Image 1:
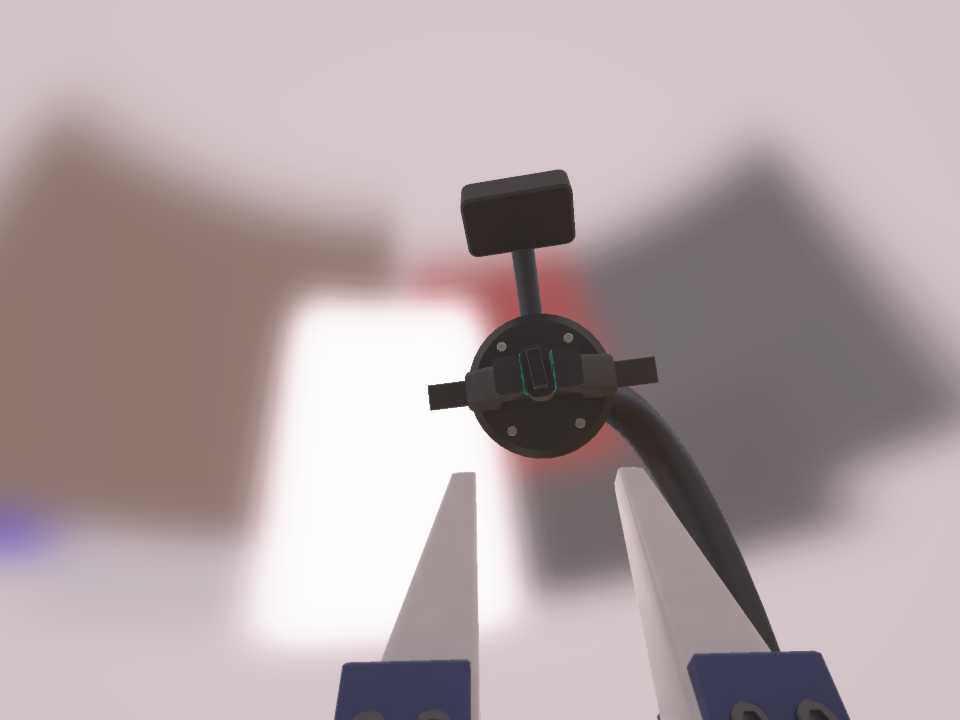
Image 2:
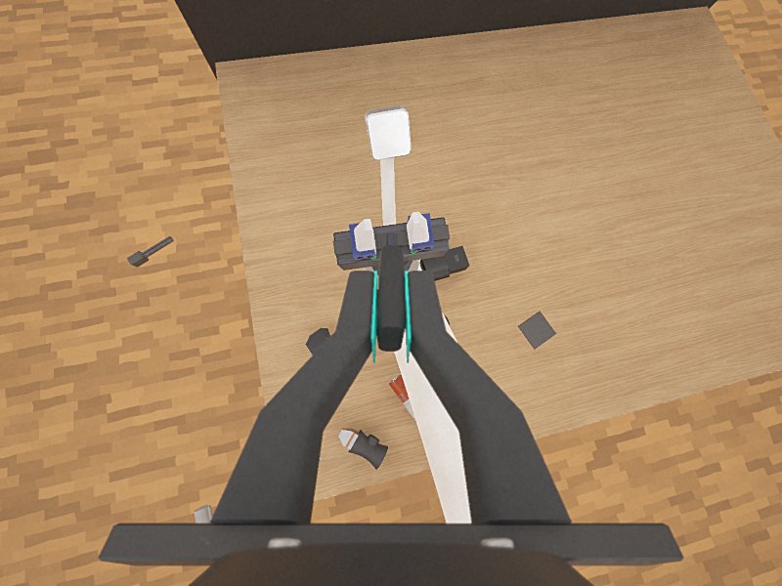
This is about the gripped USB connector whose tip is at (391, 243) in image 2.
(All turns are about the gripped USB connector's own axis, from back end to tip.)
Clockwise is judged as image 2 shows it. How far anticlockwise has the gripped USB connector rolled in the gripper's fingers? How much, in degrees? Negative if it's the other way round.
-5
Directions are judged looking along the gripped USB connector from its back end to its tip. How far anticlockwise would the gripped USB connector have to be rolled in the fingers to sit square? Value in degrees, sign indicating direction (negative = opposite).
5
